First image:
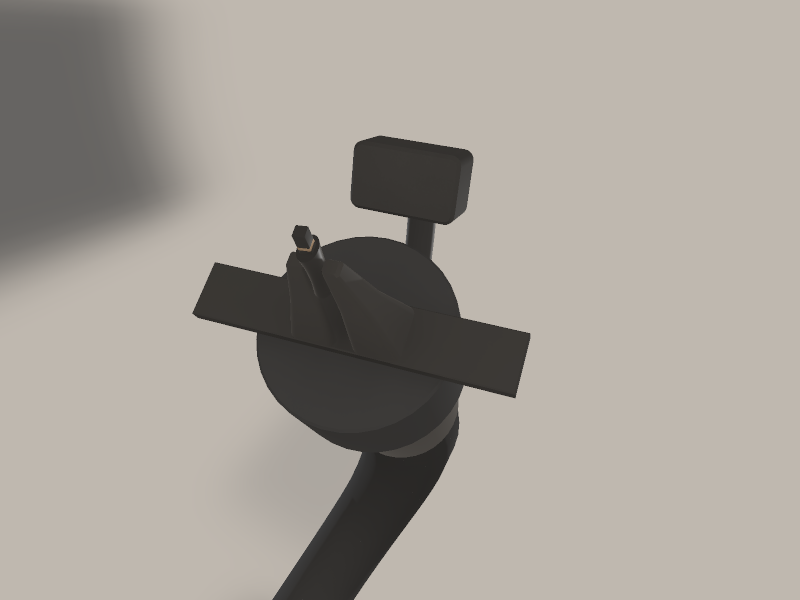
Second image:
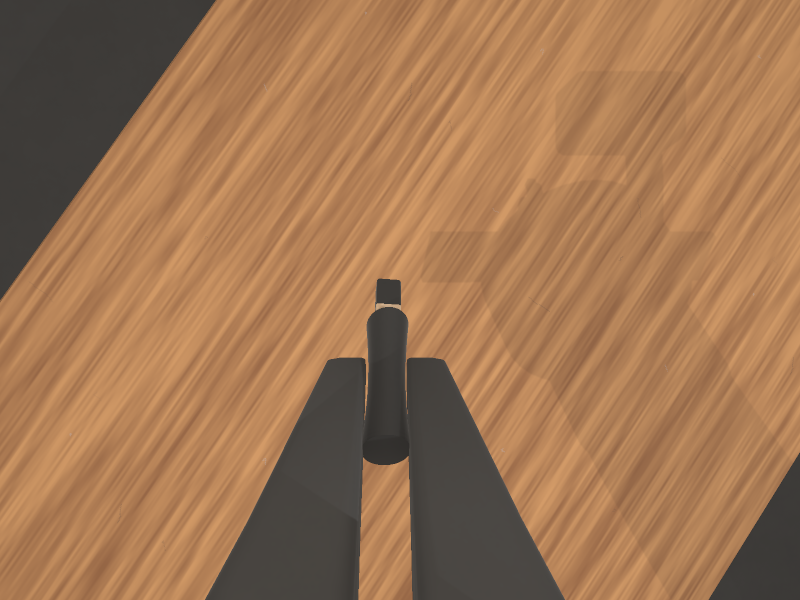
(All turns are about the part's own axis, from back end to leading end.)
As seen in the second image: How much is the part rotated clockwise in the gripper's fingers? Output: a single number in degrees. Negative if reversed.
5

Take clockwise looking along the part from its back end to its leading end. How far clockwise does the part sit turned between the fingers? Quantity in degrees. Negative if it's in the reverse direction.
5
